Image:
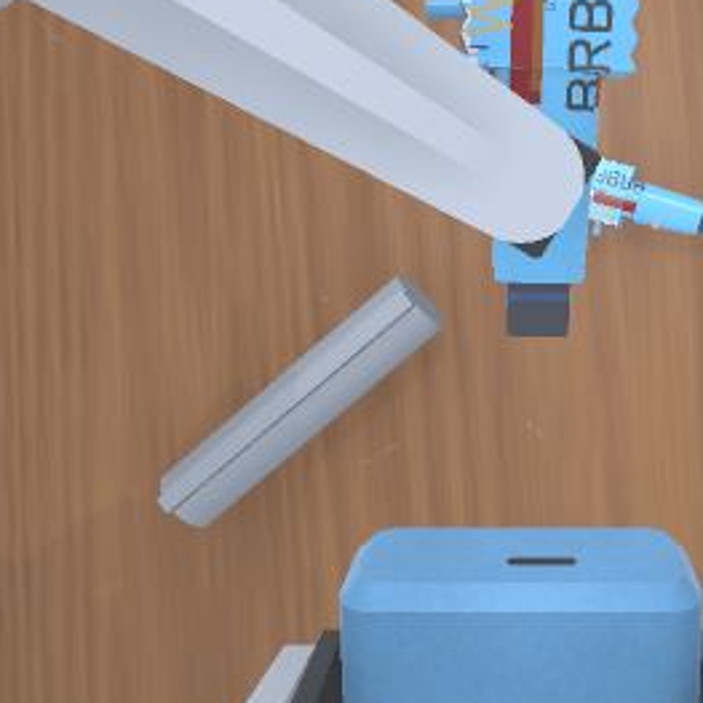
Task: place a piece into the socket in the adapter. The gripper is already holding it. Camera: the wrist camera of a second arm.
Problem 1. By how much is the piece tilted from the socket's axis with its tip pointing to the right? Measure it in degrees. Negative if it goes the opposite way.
-1.4

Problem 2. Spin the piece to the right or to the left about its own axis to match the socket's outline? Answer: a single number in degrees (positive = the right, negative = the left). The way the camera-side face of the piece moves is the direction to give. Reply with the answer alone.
-4.7

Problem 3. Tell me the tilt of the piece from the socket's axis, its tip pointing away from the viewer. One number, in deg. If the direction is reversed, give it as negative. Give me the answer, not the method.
-1.6

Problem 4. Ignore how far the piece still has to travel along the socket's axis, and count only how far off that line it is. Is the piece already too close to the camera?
Yes

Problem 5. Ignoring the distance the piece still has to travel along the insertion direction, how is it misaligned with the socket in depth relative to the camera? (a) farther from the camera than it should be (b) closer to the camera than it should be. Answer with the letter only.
b
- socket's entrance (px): (541, 561)
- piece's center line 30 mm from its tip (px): (545, 24)
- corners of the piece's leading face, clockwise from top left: (505, 334), (567, 335), (568, 336), (506, 336)
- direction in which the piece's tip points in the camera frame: [-0.02, 0.99, 0.16]
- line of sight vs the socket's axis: 67.3°
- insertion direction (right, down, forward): [0.00, 0.98, 0.19]
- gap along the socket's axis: 25 mm
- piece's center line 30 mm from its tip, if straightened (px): (538, 23)
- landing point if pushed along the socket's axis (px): (536, 566)
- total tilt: 2.1°
